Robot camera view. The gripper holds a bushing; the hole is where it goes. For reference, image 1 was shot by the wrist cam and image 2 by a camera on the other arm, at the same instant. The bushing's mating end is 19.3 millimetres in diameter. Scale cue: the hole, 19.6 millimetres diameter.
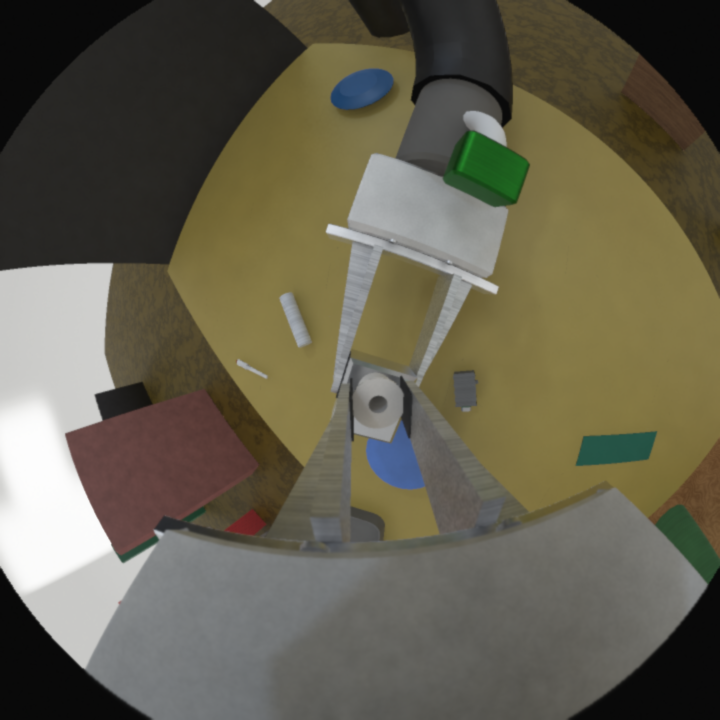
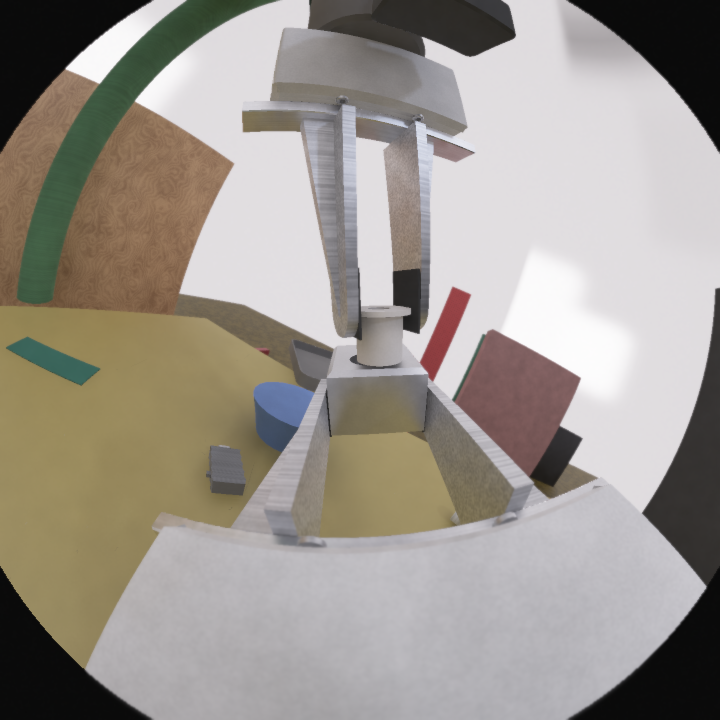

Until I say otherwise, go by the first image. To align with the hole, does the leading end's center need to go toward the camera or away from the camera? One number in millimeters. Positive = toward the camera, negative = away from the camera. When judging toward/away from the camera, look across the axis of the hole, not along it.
-4.6
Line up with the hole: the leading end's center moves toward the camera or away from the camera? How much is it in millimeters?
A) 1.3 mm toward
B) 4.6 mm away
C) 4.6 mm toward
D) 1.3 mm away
B
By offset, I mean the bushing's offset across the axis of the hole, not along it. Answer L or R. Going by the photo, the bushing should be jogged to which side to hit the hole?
R
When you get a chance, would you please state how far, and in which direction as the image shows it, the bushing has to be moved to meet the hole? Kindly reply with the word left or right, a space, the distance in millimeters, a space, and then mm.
right 0.9 mm
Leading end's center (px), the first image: [375, 389]
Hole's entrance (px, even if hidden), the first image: [378, 396]
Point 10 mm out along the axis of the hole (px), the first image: [379, 402]
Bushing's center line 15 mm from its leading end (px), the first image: [377, 399]
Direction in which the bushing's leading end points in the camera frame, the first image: [-0.02, -0.23, 0.97]
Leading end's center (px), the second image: [379, 359]
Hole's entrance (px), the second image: [371, 358]
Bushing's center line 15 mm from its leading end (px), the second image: [379, 324]
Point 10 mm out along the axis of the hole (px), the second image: [371, 336]
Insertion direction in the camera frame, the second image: [0.03, 0.96, 0.29]
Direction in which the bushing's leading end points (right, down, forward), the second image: [0.03, 0.96, 0.29]
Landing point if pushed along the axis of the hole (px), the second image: [379, 360]
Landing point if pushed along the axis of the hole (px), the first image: [374, 388]
